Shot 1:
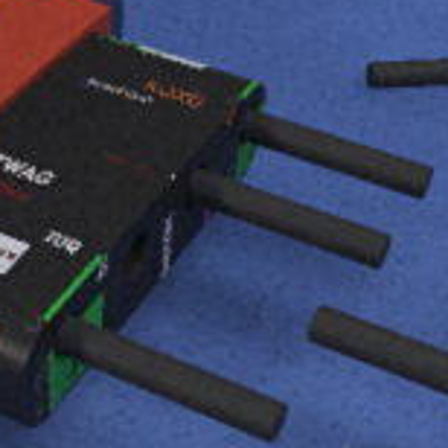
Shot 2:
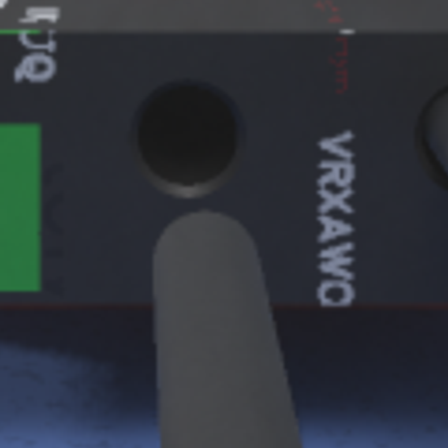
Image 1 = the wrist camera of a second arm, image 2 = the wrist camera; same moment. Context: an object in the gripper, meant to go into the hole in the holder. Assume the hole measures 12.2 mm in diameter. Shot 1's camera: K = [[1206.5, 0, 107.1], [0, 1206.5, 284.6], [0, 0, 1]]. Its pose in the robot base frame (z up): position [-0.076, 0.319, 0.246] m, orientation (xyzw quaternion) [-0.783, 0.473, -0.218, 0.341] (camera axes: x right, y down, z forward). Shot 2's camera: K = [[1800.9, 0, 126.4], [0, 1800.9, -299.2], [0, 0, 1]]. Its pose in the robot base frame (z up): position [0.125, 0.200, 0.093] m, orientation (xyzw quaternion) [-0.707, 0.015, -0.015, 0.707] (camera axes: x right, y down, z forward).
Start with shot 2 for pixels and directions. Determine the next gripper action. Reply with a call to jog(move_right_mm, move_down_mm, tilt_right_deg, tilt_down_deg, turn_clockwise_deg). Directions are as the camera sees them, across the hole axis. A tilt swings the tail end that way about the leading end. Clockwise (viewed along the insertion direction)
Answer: jog(0.0, 0.4, 0, 0, 0)
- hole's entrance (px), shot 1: [137, 255]
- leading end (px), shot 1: [314, 322]
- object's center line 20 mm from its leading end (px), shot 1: [391, 352]
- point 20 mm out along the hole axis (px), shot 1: [206, 281]
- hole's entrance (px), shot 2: [188, 138]
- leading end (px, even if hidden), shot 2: [205, 262]
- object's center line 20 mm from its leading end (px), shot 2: [215, 337]
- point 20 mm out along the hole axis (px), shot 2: [194, 182]
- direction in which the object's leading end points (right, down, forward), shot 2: [0.00, 0.00, 1.00]
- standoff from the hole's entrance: 49.8 mm
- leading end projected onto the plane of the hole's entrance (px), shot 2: [187, 135]
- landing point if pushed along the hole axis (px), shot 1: [137, 254]
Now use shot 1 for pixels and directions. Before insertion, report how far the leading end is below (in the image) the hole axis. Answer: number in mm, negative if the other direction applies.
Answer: -0.2
